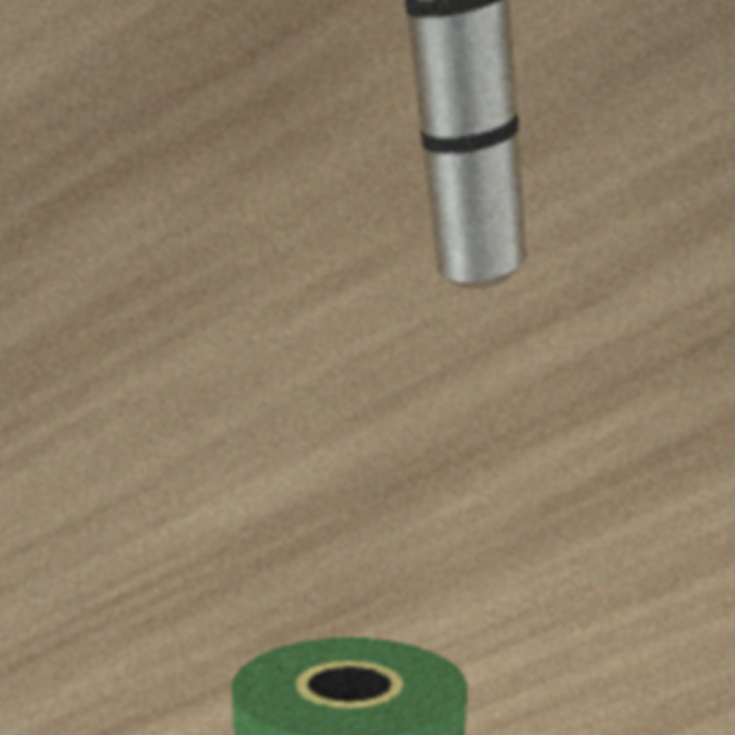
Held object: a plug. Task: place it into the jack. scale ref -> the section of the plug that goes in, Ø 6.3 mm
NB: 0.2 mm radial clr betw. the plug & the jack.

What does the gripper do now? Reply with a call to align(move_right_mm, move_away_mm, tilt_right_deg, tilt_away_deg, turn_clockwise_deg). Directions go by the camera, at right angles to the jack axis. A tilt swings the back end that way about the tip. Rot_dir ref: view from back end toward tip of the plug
align(-9.1, -6.9, 9, 14, 0)
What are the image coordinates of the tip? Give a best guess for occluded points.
(483, 274)
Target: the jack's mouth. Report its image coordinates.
(349, 684)
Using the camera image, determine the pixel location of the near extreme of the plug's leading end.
(485, 287)
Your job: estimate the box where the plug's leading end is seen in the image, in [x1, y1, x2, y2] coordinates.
[452, 261, 514, 289]
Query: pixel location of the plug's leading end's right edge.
(514, 269)
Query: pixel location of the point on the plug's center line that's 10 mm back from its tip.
(468, 118)
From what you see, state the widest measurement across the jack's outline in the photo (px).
85 px
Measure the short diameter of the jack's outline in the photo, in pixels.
37 px
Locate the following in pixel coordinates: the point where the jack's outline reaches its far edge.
(351, 666)
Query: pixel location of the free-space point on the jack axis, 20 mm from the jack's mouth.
(349, 424)
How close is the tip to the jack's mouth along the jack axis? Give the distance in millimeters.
28.7 mm
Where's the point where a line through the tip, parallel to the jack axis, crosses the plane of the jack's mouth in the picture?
(462, 651)
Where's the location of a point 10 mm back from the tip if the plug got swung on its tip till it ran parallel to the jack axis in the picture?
(492, 109)
